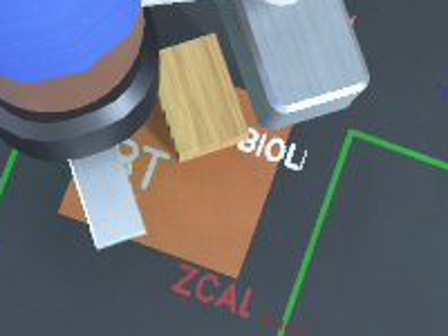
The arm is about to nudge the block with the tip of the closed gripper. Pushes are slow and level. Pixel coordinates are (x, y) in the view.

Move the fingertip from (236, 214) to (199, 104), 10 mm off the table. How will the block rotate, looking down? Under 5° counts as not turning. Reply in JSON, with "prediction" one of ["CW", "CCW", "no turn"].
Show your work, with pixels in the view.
In the view, it goes mostly up.
The center of mass is at (197, 98).
The push's line passes through the center of mass.
Pushing up, through the center of mass, slides it with almost no turn.
Answer: {"prediction": "no turn"}
